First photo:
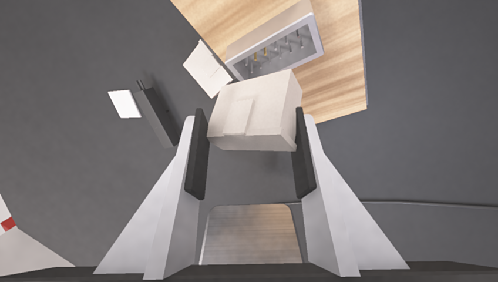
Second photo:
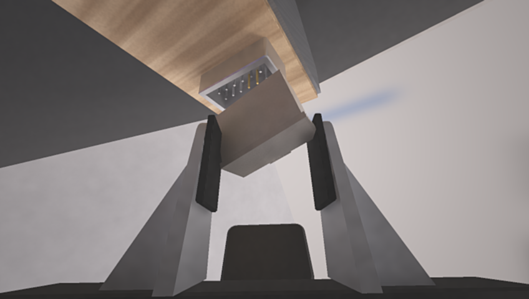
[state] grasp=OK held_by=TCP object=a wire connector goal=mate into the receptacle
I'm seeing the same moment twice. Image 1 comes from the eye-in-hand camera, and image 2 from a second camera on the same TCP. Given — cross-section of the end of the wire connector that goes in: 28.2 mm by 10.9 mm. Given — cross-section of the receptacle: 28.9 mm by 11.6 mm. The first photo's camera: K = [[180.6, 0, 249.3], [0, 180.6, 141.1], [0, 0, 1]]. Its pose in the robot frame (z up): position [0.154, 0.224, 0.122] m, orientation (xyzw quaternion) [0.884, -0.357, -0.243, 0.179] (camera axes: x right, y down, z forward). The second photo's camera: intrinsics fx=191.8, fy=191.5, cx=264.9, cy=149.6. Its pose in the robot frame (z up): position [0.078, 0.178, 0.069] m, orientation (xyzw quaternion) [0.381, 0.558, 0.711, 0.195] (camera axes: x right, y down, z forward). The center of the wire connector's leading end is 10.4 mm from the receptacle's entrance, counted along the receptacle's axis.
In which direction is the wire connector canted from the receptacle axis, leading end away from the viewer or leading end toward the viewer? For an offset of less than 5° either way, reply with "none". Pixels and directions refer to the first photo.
toward
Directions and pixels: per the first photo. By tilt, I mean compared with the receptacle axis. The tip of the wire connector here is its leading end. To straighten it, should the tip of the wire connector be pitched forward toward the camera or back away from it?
The tip should be pitched back away from the camera.
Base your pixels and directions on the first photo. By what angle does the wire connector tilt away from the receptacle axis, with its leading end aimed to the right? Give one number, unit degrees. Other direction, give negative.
+14
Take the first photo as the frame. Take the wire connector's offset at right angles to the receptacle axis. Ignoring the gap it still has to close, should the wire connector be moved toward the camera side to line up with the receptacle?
Yes
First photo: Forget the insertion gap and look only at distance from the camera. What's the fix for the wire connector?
Move it toward the camera.
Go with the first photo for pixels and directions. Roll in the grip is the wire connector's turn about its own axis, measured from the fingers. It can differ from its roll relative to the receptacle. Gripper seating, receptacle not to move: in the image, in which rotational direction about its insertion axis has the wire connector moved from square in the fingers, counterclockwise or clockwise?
Counterclockwise
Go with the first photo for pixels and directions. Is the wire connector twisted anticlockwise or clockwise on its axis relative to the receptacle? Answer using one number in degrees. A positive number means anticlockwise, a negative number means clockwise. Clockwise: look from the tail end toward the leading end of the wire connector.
0
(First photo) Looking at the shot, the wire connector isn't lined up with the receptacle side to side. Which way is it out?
Left
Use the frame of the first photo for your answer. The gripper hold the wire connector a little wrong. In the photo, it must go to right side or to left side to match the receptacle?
Right side
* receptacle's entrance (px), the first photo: (273, 59)
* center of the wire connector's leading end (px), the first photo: (259, 88)
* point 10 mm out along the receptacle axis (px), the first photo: (274, 78)
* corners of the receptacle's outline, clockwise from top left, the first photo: (232, 65), (307, 23), (317, 52), (248, 84)
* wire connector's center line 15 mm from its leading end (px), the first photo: (250, 124)
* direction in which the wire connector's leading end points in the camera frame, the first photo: [0.23, -0.91, 0.34]
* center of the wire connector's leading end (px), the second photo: (253, 102)
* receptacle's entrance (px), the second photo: (241, 89)
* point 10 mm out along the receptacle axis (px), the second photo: (241, 109)
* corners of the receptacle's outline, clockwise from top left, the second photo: (205, 94), (264, 63), (280, 83), (224, 109)
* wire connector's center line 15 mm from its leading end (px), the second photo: (264, 134)
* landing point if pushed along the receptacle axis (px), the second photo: (253, 81)
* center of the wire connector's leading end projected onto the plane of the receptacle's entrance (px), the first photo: (259, 68)
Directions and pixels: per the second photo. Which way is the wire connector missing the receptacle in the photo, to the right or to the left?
It's missing it to the right.
